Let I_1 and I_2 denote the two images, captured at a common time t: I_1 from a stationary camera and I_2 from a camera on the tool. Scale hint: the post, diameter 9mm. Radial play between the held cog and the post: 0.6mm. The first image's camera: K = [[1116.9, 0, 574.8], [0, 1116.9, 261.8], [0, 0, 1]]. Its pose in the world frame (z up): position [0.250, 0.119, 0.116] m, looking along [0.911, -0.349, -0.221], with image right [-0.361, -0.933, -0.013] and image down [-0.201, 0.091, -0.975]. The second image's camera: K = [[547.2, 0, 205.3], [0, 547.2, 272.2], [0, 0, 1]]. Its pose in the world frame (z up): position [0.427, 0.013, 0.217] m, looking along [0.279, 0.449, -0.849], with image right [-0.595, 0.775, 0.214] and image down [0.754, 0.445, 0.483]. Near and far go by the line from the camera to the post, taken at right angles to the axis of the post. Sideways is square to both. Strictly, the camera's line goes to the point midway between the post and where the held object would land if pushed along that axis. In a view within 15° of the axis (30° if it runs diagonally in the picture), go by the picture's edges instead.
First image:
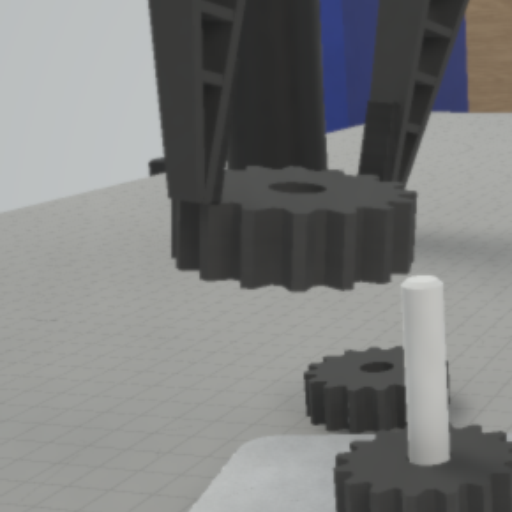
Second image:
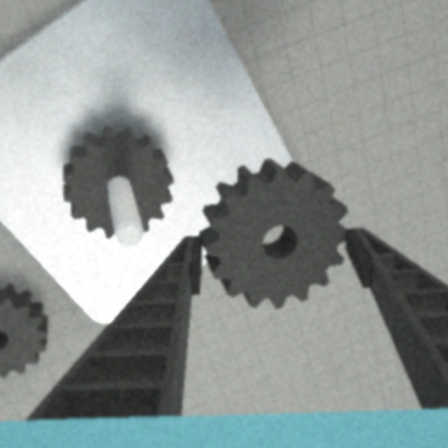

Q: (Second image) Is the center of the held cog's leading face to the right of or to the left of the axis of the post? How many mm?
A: Right, 39 mm
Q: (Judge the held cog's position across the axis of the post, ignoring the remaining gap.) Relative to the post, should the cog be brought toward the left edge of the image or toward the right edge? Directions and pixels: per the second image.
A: It should be brought toward the left edge.
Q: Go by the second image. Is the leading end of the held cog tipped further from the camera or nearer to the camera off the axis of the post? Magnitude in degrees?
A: Further, 6 deg
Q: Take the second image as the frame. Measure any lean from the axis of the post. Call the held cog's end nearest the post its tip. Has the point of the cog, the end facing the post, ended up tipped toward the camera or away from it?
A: Away from it
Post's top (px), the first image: (421, 279)
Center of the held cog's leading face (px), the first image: (295, 259)
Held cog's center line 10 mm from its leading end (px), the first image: (297, 205)
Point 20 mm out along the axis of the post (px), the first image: (417, 187)
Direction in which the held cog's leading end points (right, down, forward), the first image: [-0.09, 0.97, 0.24]
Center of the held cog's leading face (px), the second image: (267, 227)
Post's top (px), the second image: (129, 235)
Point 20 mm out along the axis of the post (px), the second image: (136, 265)
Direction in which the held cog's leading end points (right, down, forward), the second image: [-0.18, -0.40, 0.90]
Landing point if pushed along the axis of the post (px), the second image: (254, 211)
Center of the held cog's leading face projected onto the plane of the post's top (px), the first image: (300, 327)
